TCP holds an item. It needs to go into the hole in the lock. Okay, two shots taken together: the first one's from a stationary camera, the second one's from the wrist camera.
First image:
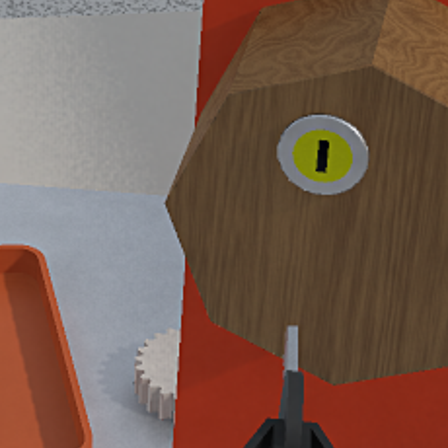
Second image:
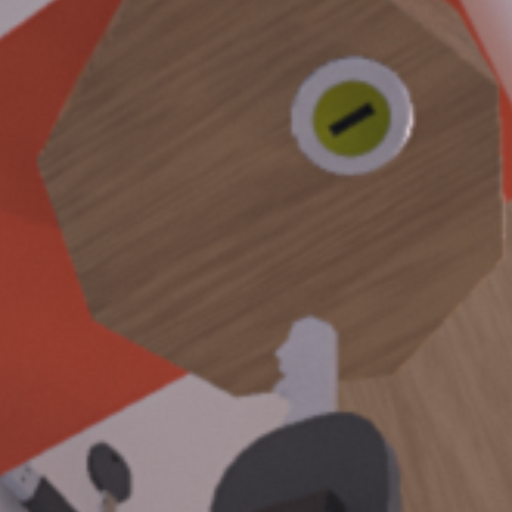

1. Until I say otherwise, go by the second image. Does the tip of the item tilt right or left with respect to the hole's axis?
right
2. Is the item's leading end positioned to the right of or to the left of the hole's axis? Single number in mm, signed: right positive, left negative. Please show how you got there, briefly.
Tip at (306, 324), hole at (351, 119)
Gap along the axis ≈ 55.6 mm
Pushed straight in, it lands at (297, 164)
Its miss has a component of 58.5 px left
Scale that way ≈ 5.32 px/mm
Offset = 58.5 / 5.32 = 11.0 mm
Answer: -11.0
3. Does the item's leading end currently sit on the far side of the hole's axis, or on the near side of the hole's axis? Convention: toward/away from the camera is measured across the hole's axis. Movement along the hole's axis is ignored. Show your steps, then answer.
The second image: tip at (306, 324), hole at (351, 119)
The first image: tip at (291, 330), hole at (322, 156)
Let g be the gap along the axis, d the offset away from the second image's camera, and s the offset to the right in the second image
s ≈ -11.0 mm
In the second image it looks 26.3 mm out along the axis: 0.36 g + 0.93 d + 0.08 s = 26.3
In the first image it looks 39.4 mm out along the axis: 0.51 g + 0.24 d - 0.82 s = 39.4
Solving: g = 56.0 mm, d = 7.5 mm
Answer: far side
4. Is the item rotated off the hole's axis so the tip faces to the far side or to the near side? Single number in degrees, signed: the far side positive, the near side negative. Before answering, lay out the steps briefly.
Tip at (306, 324)
20 mm back along its center line: (303, 435)
If it were straight, that would be at (310, 412)
The difference has a component of 24.6 px to the far side
At about 6.17 px/mm, that's 24.6 / 6.17 = 4.0 mm
Its rear end leans asin(4.0 / 20) = 12° that way, so its tip points to the near side
Answer: -12
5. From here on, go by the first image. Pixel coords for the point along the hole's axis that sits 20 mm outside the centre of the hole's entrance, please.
(310, 198)
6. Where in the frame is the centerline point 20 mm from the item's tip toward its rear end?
(289, 395)
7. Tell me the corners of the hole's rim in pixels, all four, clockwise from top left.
(319, 139), (329, 141), (326, 173), (315, 171)
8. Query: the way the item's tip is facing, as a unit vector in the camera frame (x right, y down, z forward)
[0.02, -0.65, 0.76]
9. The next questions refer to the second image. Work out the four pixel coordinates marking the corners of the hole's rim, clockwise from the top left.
(327, 126), (369, 101), (376, 112), (334, 137)
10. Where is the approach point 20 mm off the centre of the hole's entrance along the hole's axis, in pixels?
(359, 163)
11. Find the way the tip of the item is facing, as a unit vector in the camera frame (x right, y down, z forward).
[0.01, -0.74, 0.67]
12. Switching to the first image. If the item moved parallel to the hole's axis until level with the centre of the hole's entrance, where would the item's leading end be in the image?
(326, 203)
